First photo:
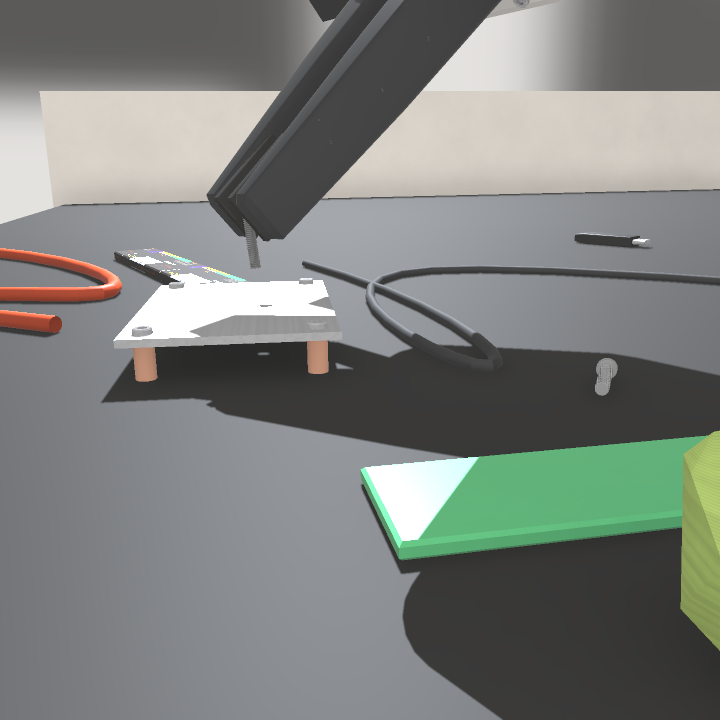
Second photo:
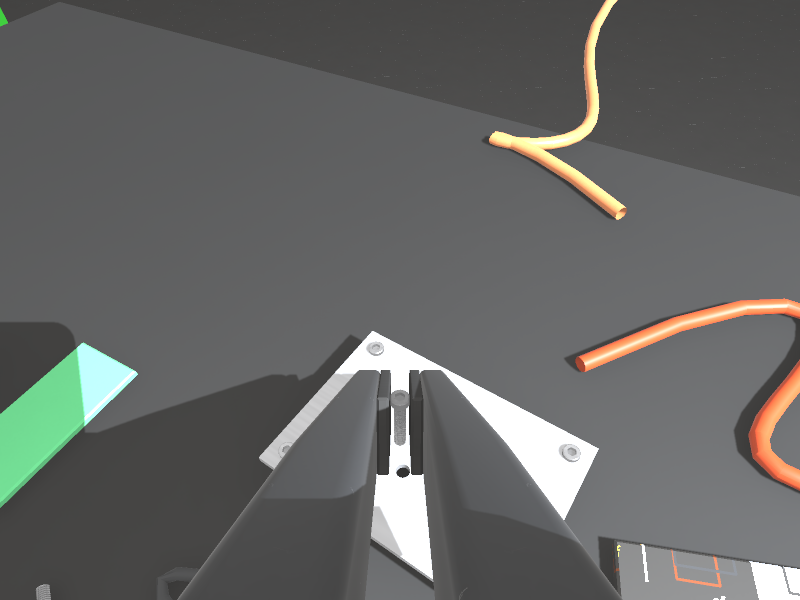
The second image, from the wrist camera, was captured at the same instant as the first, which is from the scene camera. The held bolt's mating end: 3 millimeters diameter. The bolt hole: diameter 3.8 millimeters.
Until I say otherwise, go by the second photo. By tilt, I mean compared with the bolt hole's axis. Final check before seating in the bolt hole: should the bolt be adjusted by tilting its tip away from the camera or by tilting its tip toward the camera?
It should be adjusted by tilting its tip 5.7° away from the camera.
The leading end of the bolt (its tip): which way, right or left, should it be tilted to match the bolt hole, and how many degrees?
Right, 2.1°
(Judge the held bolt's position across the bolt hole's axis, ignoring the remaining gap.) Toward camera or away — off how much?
3 mm away from the camera.
